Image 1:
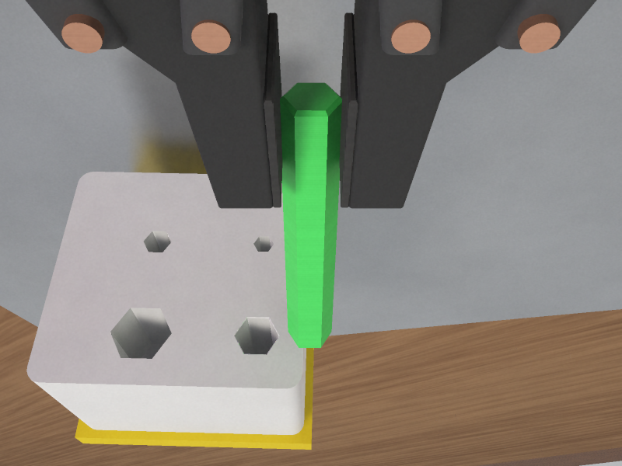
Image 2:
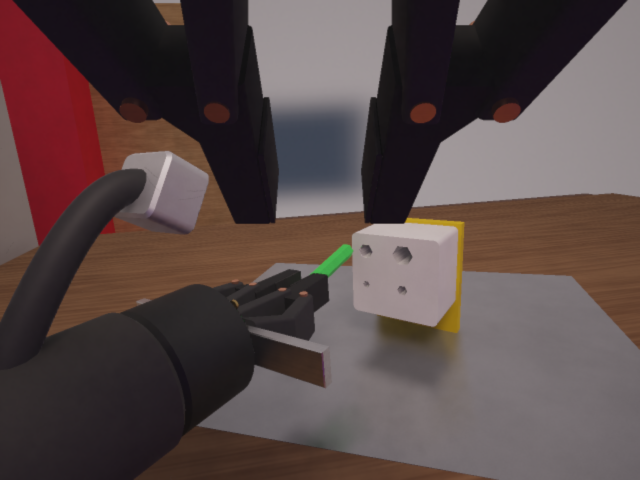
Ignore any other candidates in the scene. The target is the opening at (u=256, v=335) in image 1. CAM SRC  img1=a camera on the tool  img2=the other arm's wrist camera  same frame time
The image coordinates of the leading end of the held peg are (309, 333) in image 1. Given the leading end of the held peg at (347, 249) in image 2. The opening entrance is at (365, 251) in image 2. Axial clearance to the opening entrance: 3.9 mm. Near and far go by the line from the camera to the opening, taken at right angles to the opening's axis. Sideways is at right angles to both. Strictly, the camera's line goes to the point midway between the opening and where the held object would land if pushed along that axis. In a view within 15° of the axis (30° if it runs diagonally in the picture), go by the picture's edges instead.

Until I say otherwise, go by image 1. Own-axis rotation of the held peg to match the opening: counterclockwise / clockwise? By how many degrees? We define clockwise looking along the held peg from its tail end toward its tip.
1.5° clockwise

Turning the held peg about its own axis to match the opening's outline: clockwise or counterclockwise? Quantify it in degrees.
1.5° clockwise

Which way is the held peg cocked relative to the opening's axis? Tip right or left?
left

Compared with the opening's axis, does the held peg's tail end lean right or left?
right

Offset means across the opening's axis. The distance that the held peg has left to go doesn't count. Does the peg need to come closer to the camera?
No.

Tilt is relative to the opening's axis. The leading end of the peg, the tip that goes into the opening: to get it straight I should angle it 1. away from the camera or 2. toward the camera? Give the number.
1

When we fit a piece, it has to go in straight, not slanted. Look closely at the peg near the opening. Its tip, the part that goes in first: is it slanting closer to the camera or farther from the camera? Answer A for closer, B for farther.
A

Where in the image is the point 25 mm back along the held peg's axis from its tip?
(310, 270)

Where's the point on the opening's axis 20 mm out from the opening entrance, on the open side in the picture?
(250, 303)

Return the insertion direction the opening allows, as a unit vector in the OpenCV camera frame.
[0.00, 0.52, 0.85]

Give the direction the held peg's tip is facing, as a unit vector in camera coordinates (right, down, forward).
[0.00, 0.68, 0.73]

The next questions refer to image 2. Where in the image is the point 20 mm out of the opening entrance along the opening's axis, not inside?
(353, 257)

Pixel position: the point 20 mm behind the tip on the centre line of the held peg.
(335, 261)

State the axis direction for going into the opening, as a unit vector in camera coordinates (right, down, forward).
[0.55, -0.23, 0.80]

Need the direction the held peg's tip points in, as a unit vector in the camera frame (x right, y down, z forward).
[0.53, -0.42, 0.74]

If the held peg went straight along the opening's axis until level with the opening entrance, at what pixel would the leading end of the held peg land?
(350, 248)

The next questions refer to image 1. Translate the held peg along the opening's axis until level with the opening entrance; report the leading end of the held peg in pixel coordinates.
(309, 338)
